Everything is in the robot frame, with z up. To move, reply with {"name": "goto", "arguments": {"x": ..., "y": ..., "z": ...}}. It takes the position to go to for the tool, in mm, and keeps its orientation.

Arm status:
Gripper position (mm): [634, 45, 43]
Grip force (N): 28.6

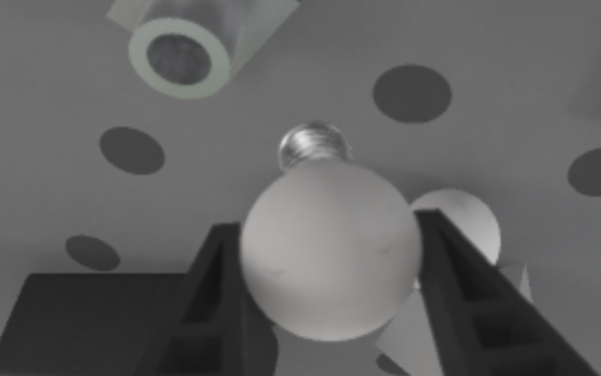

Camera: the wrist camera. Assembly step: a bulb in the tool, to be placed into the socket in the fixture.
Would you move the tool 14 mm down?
{"name": "goto", "arguments": {"x": 634, "y": 45, "z": 29}}
